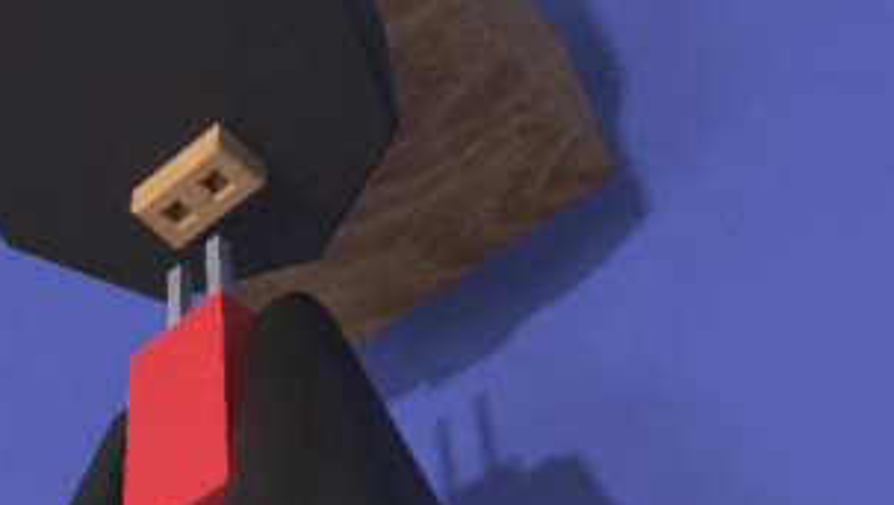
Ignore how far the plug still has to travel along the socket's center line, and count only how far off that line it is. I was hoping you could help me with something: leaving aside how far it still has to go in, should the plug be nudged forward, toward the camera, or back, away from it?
forward
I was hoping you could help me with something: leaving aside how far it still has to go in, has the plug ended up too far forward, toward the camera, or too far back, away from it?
back
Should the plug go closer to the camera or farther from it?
Closer
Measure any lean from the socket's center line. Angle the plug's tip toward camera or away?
away
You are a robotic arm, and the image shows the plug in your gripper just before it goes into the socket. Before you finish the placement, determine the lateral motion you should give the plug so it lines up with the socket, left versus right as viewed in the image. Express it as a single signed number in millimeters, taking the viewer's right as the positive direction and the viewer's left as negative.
-1 mm
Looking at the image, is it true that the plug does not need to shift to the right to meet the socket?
Yes
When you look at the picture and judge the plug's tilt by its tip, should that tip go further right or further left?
The tip should go further right.
